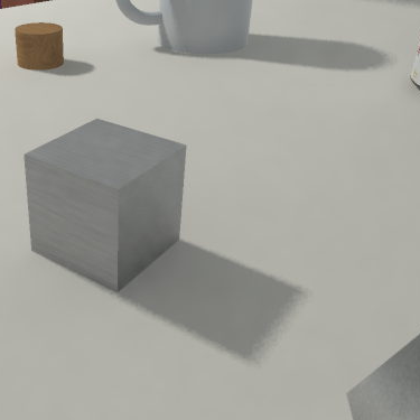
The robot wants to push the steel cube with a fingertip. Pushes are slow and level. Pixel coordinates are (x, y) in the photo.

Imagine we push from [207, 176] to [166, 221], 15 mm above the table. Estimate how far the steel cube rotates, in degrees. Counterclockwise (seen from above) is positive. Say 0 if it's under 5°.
-24
